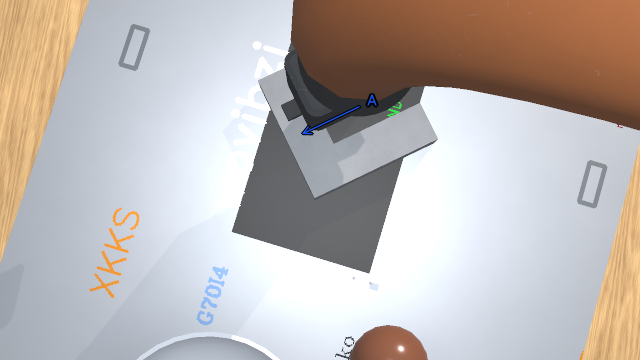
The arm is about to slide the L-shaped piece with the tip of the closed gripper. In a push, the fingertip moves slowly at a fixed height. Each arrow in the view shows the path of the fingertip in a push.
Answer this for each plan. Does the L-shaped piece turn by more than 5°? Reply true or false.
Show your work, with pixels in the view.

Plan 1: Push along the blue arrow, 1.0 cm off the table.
Center of mass: [338, 137]
Path: [359, 106] to [303, 133]
Looking along the push, its line passes 1.3 cm right of the center of mass.
Pushing on the right turns it counterclockwise.
Answer: true
